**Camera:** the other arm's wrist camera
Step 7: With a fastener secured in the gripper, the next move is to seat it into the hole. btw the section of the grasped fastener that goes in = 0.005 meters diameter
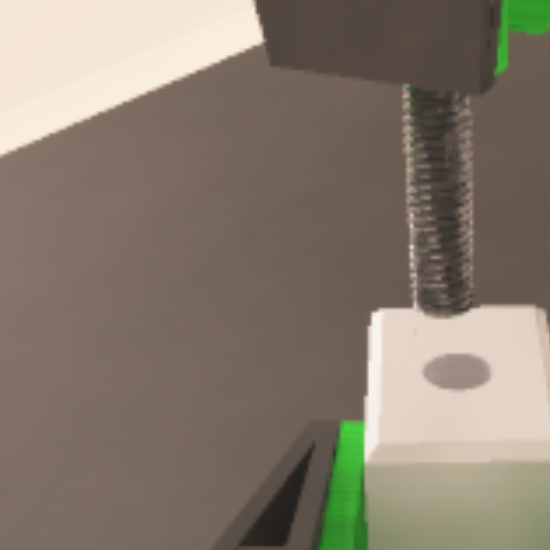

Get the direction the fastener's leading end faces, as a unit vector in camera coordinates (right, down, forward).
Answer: [0.02, 0.81, 0.58]

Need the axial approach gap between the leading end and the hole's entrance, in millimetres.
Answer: 5.8 mm

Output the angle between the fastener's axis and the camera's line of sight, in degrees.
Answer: 62°

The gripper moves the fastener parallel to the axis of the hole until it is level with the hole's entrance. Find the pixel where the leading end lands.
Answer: [444, 367]

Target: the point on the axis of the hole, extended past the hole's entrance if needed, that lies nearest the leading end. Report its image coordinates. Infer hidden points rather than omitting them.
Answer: [457, 308]

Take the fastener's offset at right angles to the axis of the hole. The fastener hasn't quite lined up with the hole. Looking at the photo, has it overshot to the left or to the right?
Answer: It has overshot to the left.

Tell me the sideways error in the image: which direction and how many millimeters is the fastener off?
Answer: Left, 1.1 mm

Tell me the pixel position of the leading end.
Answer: [443, 305]

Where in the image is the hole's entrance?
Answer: [457, 371]

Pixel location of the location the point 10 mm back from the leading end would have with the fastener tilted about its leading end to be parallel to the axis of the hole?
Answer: [441, 188]

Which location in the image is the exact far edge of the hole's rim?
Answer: [457, 353]

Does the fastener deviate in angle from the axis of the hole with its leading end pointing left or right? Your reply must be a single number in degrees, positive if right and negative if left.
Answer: +1

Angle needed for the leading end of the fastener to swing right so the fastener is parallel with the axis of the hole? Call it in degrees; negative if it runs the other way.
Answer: -1

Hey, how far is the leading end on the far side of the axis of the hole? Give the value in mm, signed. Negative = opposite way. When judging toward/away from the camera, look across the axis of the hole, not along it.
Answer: +0.6
